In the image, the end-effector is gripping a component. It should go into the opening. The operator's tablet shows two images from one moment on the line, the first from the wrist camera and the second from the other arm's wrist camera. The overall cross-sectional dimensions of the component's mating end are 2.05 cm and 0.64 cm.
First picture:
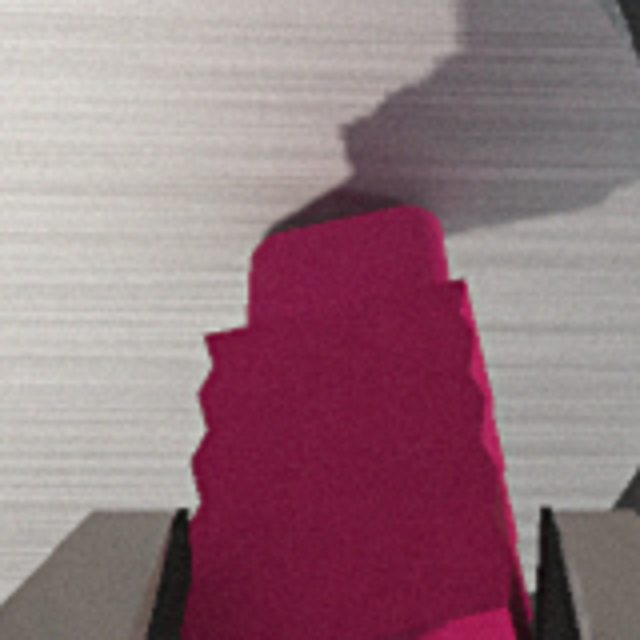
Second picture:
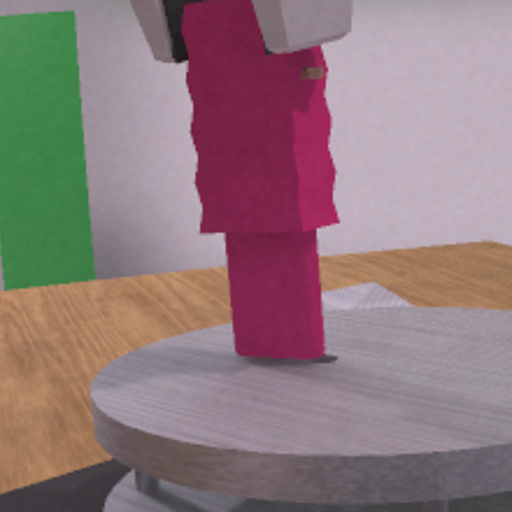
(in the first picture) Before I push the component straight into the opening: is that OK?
No. Tilt the component's tail end 2° left, pivoting on its leading end. Turn it 13° clockwise, as seen from its tail end. Move the component 5.0 mm away from the camera. Then push it straight in.
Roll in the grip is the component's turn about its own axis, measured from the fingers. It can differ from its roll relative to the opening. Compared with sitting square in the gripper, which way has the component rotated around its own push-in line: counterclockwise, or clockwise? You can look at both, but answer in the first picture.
It has rotated counterclockwise, by 13 degrees.
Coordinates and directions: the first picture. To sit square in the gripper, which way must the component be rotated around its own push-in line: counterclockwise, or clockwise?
It must be rotated clockwise, by 13 degrees.
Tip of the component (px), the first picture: [346, 244]
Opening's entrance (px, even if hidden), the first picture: [347, 282]
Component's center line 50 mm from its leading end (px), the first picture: [359, 529]
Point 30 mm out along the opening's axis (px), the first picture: [342, 436]
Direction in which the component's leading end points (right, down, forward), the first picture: [-0.11, -0.47, 0.88]
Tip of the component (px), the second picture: [279, 354]
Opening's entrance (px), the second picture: [297, 354]
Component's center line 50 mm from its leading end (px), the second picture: [259, 105]
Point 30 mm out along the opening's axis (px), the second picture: [289, 208]
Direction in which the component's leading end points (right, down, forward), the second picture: [0.08, 0.97, 0.22]
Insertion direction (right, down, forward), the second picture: [0.06, 0.97, 0.24]
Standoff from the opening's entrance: 1.1 mm
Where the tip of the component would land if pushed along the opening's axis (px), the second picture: [280, 359]
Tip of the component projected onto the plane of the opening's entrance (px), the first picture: [346, 240]
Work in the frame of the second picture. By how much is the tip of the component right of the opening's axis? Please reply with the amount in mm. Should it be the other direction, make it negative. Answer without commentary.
-3.5
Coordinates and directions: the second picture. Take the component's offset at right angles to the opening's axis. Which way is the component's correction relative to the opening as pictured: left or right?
Right
